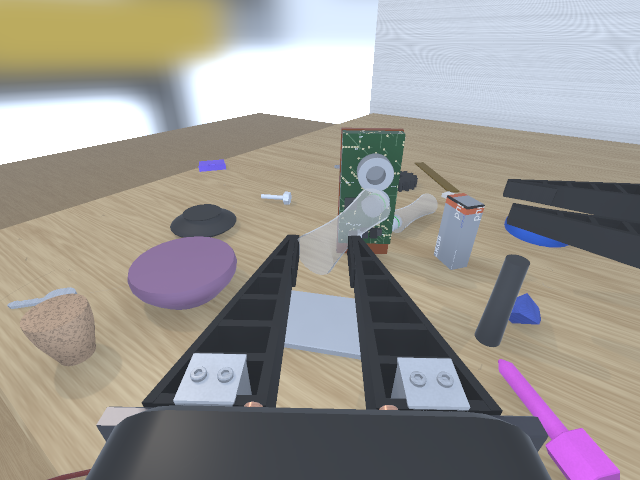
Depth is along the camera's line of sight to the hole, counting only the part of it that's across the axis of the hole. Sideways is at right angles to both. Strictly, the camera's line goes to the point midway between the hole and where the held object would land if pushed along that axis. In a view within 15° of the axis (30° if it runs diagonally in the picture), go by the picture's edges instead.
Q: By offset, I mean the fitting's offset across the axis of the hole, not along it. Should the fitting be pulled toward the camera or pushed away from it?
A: pulled
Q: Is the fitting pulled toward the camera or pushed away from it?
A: pushed
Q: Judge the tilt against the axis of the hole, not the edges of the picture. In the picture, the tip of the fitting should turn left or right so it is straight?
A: left
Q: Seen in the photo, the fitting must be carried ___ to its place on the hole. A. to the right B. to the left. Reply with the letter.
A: A
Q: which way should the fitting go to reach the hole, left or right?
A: right
